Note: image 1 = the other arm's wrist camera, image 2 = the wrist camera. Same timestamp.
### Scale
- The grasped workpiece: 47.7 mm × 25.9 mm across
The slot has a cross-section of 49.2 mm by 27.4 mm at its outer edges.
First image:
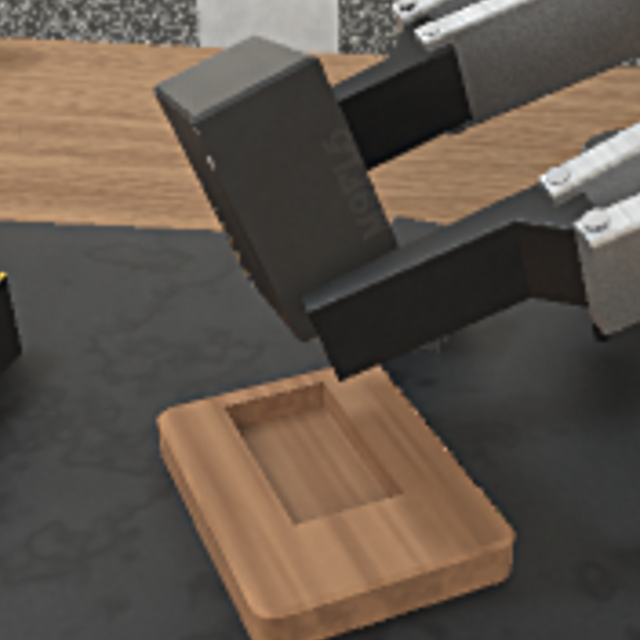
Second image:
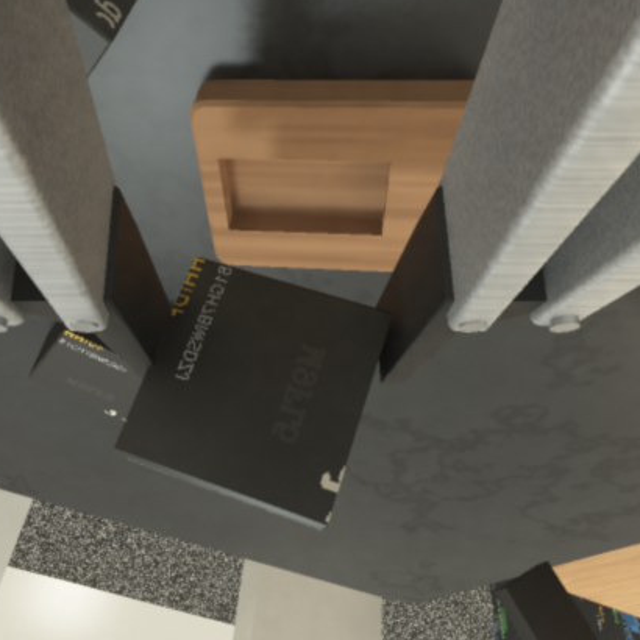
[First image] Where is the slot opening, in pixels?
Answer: (309, 448)
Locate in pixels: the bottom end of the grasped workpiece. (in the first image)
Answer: (325, 282)
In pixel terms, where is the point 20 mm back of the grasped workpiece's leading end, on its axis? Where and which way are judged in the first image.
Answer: (287, 201)
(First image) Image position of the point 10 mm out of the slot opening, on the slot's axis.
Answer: (308, 414)
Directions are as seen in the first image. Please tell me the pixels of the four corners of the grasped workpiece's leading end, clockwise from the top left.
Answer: (253, 280), (342, 232), (409, 285), (305, 342)
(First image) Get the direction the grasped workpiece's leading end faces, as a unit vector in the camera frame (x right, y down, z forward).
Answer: [0.39, 0.79, 0.48]
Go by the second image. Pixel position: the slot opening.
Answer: (303, 198)
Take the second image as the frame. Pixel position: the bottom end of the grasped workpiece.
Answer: (294, 303)
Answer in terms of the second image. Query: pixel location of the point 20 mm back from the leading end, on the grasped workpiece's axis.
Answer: (267, 377)
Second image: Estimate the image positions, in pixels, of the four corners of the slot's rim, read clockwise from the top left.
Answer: (217, 158), (390, 161), (382, 235), (228, 230)
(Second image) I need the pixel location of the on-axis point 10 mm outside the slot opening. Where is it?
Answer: (300, 220)
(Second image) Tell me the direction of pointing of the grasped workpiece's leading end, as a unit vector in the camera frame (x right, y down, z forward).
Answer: [0.33, -0.90, 0.27]
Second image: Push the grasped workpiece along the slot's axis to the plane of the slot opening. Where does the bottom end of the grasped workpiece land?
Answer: (309, 187)
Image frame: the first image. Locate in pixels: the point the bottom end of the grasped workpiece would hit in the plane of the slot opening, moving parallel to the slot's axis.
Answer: (329, 447)
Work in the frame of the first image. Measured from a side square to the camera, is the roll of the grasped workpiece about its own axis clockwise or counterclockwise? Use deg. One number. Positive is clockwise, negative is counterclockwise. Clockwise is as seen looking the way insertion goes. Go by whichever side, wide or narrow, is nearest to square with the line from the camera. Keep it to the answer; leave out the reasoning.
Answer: -8
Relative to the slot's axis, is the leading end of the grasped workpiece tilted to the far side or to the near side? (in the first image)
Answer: near side
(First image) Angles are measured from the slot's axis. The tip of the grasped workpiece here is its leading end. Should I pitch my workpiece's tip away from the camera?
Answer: Yes.
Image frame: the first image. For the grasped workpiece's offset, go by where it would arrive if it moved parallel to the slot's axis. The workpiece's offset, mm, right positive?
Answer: 4.7 mm
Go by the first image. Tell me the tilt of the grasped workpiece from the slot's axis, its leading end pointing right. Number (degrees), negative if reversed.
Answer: 22
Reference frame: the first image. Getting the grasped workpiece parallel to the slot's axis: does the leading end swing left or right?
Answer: left
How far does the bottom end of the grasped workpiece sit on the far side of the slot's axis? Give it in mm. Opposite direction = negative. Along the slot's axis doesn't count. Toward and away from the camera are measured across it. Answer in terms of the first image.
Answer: -0.2
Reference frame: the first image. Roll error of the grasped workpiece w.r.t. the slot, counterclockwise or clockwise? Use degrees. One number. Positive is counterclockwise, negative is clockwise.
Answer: -3
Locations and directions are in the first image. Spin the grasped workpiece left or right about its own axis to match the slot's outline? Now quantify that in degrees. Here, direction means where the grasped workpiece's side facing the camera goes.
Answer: 3 deg right
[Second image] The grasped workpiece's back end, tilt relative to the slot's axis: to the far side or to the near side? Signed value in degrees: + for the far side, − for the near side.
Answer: 20
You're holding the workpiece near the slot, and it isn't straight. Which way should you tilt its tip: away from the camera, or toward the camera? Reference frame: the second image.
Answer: away
